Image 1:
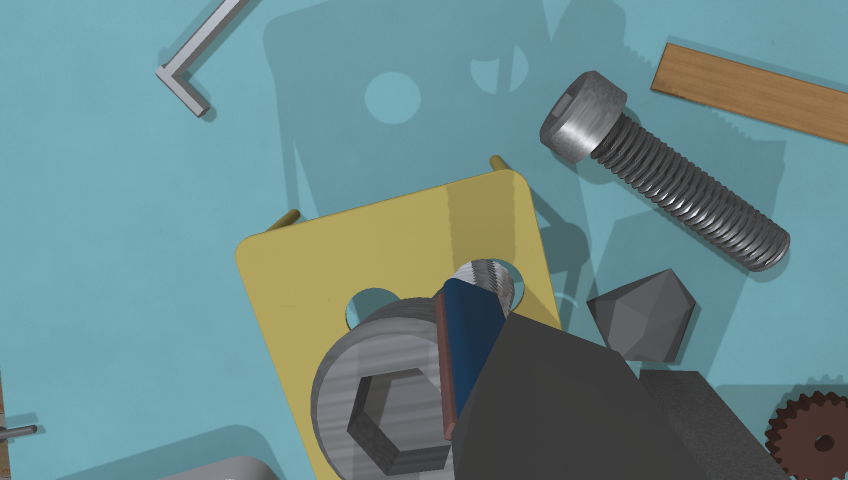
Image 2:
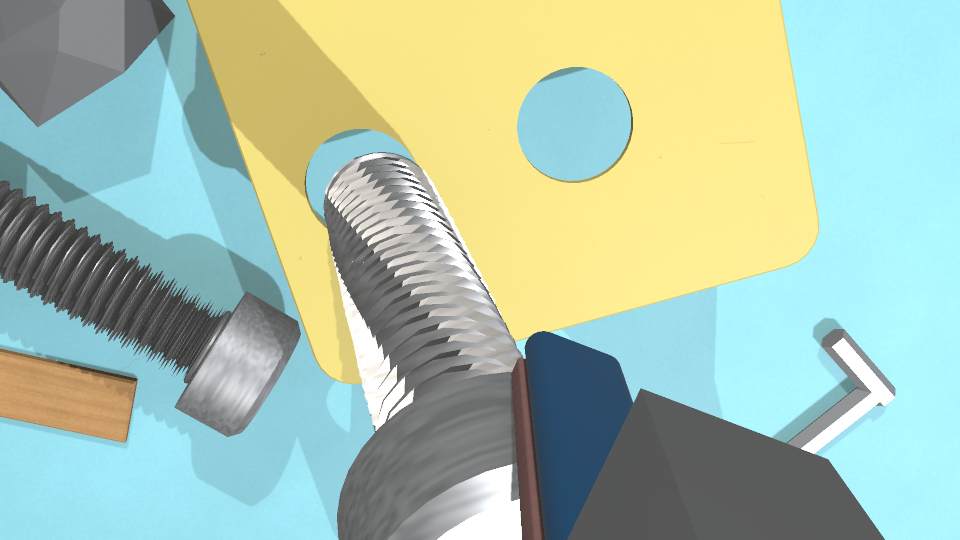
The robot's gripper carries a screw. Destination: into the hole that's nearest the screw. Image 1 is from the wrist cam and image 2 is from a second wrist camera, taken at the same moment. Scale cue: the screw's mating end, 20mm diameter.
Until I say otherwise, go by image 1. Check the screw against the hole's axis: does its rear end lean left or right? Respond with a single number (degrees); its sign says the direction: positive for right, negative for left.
-8.7
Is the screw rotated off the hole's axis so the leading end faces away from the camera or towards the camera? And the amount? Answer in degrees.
Away, 10.3°
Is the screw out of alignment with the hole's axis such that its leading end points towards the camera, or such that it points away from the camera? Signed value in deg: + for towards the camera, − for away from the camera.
-10.3
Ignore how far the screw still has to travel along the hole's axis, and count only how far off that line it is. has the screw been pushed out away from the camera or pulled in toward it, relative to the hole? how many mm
pulled in toward the camera, 2.5 mm
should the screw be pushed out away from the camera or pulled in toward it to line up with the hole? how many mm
pushed out away from the camera, 2.5 mm
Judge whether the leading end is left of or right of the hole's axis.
Left
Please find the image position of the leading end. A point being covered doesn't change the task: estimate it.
(483, 289)
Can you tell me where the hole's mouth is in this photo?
(492, 289)
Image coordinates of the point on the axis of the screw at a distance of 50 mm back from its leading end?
(456, 333)
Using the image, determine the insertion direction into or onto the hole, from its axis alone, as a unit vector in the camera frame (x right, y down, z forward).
[0.05, -0.27, 0.96]
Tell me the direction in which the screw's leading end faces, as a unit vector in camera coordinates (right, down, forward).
[0.23, -0.12, 0.96]
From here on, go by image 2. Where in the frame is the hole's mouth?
(362, 186)
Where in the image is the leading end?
(379, 203)
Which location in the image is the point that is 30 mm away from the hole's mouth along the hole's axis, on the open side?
(348, 231)
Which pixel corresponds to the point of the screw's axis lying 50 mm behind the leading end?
(432, 346)
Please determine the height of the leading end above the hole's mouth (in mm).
5.4 mm
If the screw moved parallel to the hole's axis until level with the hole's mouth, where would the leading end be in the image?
(381, 196)
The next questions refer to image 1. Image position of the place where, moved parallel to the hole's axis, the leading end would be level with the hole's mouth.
(482, 283)
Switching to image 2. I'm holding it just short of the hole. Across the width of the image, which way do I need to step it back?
To the left.
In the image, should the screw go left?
Yes
